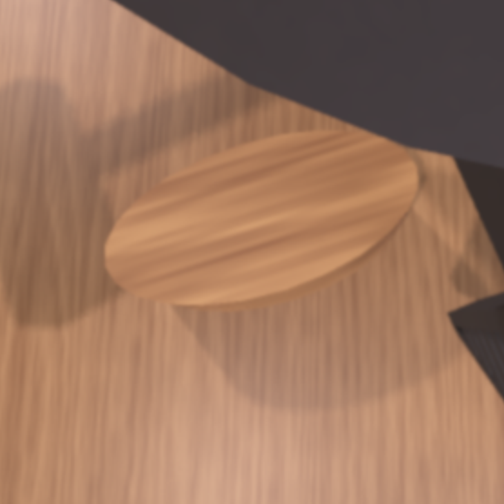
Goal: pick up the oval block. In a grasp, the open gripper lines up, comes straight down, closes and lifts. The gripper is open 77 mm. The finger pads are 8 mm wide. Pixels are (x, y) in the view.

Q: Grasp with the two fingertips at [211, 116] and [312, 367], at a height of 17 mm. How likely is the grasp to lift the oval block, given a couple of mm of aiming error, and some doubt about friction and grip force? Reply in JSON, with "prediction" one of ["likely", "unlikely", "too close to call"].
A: {"prediction": "likely"}
